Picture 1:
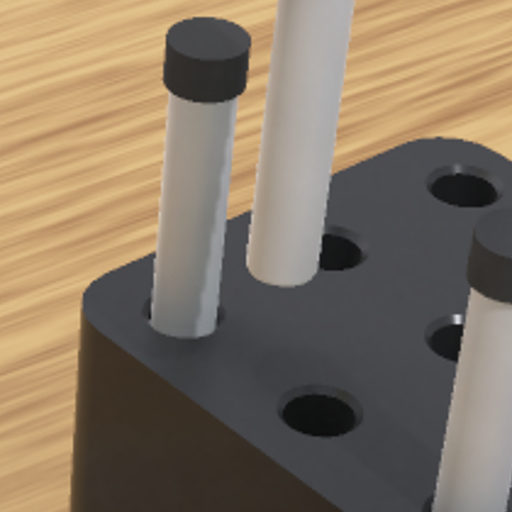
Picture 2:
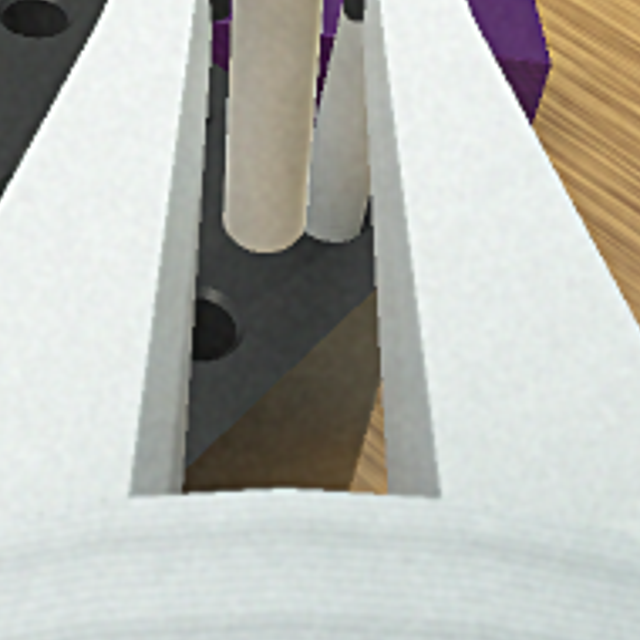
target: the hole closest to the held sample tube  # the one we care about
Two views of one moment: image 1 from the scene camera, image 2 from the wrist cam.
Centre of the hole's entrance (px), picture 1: (320, 410)
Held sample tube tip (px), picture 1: (281, 270)
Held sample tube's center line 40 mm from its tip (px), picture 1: (313, 19)
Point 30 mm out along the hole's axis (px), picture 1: (341, 251)
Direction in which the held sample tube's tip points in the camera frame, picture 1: [-0.06, 0.79, 0.61]
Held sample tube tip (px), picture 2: (264, 225)
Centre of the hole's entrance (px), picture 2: (197, 322)
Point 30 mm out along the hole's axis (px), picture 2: (228, 166)
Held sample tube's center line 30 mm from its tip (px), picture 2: (275, 43)
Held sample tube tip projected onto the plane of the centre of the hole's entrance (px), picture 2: (231, 372)
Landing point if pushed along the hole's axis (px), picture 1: (263, 420)
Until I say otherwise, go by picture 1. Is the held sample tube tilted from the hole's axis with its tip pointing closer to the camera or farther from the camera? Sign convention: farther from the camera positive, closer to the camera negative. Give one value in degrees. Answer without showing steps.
-7
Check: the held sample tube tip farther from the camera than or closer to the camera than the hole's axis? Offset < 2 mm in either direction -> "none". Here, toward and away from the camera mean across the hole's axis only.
Closer
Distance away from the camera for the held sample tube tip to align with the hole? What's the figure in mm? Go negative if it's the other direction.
4
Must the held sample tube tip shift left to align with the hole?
No
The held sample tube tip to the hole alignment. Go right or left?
Right
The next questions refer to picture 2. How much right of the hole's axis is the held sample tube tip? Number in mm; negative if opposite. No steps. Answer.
6
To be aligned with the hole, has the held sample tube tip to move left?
Yes
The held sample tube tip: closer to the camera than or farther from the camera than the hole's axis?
Closer
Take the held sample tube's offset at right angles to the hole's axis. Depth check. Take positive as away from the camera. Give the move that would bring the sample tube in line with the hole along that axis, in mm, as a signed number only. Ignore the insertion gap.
+8
